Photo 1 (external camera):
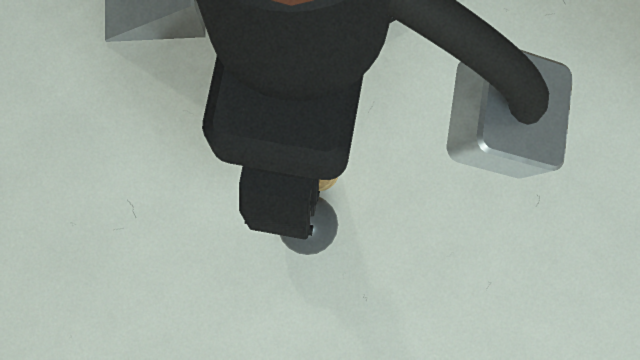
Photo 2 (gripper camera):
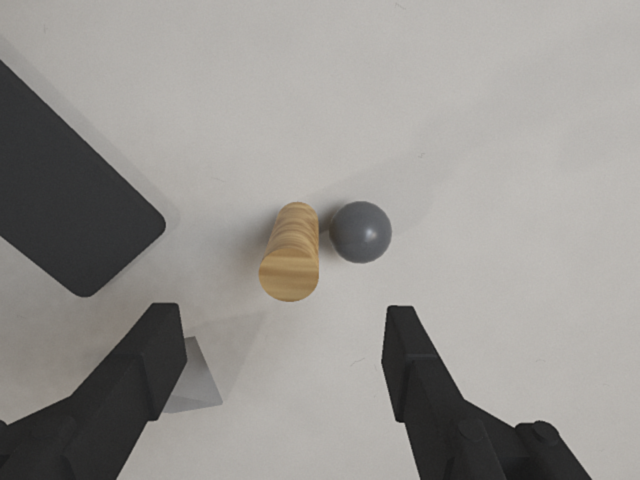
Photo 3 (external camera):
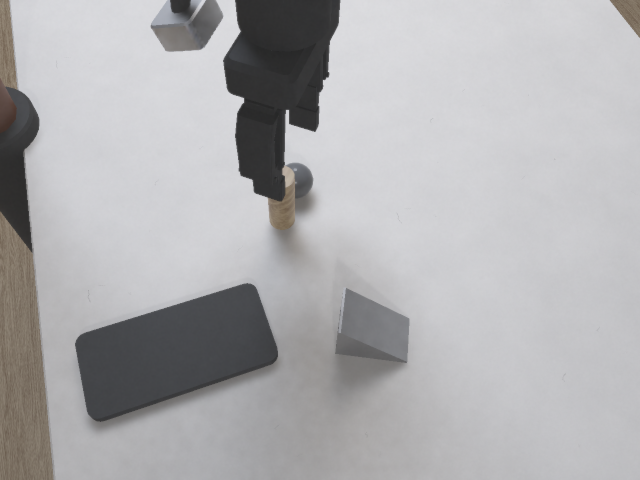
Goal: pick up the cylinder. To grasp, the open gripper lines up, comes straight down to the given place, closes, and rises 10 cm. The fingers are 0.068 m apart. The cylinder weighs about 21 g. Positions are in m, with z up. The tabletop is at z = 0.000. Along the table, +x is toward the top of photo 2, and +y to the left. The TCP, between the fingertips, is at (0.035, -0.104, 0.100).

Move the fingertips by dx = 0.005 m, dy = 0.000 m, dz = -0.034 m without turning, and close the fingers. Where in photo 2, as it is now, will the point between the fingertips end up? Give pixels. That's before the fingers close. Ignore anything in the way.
(291, 275)

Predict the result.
It's held firmly, and lifts cleanly.
